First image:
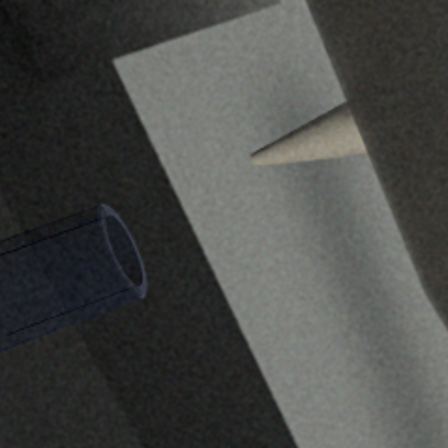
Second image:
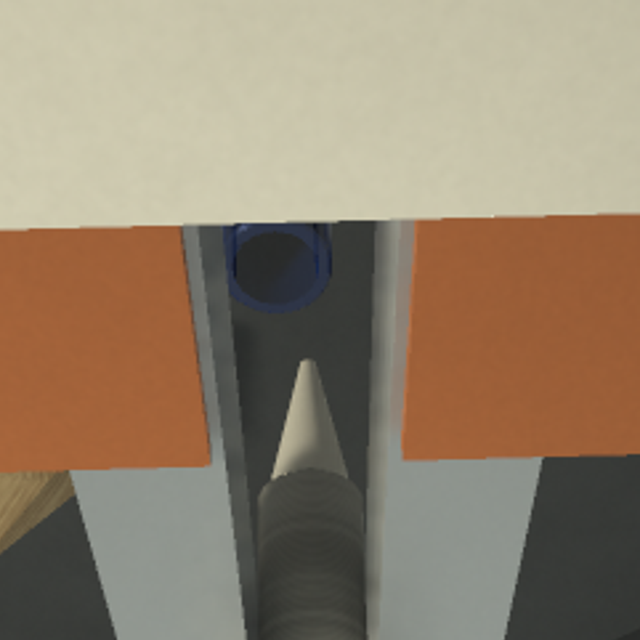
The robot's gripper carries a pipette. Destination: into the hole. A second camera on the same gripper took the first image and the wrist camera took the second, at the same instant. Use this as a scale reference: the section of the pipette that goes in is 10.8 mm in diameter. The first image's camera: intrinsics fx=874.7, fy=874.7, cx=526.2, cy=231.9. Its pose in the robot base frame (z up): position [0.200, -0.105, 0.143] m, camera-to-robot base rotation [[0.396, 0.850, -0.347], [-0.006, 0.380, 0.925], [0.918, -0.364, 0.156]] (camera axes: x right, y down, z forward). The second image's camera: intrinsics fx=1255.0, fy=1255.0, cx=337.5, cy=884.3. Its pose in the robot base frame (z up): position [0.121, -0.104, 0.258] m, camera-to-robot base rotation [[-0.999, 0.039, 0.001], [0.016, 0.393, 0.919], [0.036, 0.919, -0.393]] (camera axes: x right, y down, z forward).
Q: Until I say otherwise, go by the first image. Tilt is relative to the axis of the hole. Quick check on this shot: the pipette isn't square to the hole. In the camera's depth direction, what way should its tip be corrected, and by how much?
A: Away from the camera, 3°
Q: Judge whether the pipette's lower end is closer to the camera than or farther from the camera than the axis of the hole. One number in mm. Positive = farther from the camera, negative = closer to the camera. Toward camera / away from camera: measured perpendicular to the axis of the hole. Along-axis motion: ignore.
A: -2.7
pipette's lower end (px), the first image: [252, 160]
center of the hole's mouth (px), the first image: [124, 250]
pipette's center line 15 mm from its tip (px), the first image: [340, 132]
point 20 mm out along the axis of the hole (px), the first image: [243, 206]
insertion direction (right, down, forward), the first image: [-0.92, 0.36, -0.16]
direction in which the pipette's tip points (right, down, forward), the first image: [-0.92, 0.33, -0.21]
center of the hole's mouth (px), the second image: [275, 269]
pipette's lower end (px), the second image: [308, 365]
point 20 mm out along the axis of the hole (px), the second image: [278, 373]
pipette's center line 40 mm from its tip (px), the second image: [312, 626]
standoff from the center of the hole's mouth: 24.4 mm
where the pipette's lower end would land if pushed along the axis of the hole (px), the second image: [303, 234]
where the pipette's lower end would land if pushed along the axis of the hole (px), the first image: [103, 214]
